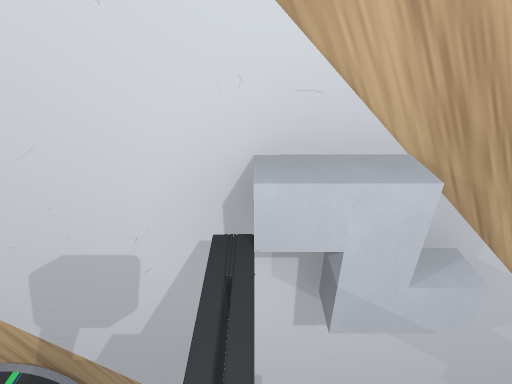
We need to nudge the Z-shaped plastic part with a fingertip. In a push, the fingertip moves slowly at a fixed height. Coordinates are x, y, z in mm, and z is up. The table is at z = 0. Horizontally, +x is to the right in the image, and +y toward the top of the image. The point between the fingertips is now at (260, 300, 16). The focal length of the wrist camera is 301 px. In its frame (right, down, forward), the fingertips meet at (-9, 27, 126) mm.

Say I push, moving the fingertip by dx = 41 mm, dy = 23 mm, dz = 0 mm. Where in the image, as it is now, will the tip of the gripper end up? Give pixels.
(339, 208)

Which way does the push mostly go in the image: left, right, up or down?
right

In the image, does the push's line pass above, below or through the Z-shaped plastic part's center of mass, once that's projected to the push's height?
Above it

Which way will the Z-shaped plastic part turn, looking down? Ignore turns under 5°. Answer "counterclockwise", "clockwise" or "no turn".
clockwise

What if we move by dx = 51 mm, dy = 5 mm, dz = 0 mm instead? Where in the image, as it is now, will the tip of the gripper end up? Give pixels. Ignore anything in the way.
(359, 245)
